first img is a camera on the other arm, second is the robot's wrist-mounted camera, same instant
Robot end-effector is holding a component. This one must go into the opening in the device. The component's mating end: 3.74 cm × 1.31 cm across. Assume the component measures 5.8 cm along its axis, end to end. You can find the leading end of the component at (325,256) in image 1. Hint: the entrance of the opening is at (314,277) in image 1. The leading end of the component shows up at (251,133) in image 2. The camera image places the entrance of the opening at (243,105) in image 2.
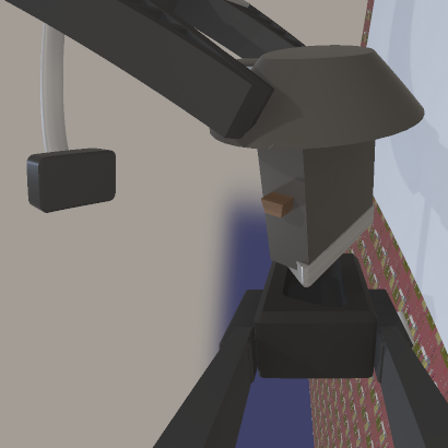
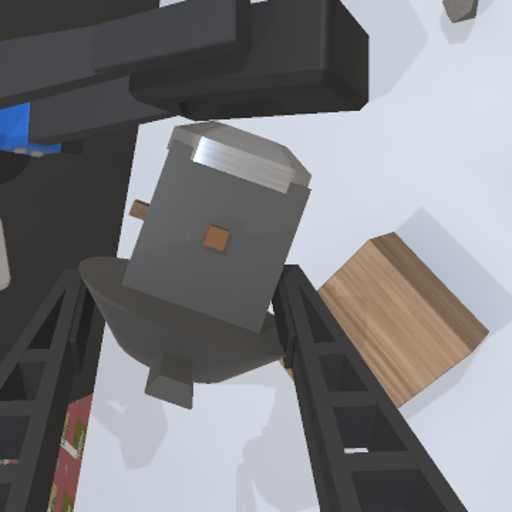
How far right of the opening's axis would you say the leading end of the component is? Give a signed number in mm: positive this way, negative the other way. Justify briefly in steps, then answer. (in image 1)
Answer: Tip at (325,256), opening at (314,277)
Gap along the axis ≈ 6.4 mm
Pushed straight in, it lands at (325,277)
Its miss has a component of 11.9 px right
Scale that way ≈ 3.34 px/mm
Offset = 11.9 / 3.34 = 3.6 mm
Answer: 3.6
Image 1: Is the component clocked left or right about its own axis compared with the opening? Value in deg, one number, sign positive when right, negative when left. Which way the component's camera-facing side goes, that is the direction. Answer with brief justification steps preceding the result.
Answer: Across its tip, its midline runs from (316,252) to (335,260)
Matched to the opening, that would run from (314,256) to (337,256)
So it's rolled about 34° left
Answer: -34
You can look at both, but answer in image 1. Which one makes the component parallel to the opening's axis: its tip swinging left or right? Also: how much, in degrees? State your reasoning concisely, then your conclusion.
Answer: Tip at (325,256)
50 mm back along its center line: (320,84)
If it were straight, that would be at (322,82)
The difference has a component of 2.8 px left
At about 3.99 px/mm, that's 2.8 / 3.99 = 0.7 mm
Its back end leans asin(0.7 / 50) = 1° that way, so its tip points right
Answer: Left, 1 deg
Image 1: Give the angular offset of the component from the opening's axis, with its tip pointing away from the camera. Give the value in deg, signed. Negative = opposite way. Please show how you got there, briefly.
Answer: If it were straight, the component would be seen about 72° from end-on
It's seen about 53° from end-on
Its back end leans 72 - 53 = 19° toward the camera, so its tip points away from the camera
Answer: 19
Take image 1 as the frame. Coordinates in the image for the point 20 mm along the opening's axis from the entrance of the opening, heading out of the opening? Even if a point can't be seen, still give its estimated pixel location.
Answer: (313,211)
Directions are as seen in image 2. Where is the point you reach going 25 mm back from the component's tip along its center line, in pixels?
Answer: (216,229)
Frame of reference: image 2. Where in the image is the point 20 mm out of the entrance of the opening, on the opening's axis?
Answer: (239,187)
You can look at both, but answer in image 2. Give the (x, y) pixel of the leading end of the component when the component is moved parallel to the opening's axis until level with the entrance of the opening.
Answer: (252,108)
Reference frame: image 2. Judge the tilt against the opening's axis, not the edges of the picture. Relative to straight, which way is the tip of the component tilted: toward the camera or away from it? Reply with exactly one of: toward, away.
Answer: toward
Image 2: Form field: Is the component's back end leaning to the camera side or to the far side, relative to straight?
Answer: The back end leans 8° to the far side.
